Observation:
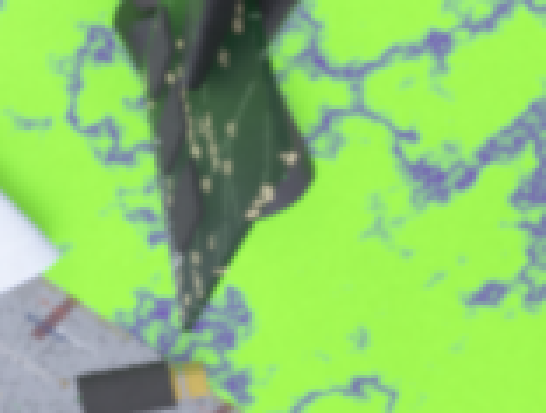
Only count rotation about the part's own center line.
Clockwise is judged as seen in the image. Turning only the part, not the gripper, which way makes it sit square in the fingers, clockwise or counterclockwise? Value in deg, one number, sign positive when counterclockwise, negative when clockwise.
-6
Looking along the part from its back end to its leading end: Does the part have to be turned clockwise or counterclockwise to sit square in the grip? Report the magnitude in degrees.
Clockwise, 6°
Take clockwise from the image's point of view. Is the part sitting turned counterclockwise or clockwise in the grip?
Counterclockwise
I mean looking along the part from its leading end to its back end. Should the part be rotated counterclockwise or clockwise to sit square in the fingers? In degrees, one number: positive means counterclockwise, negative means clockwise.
6
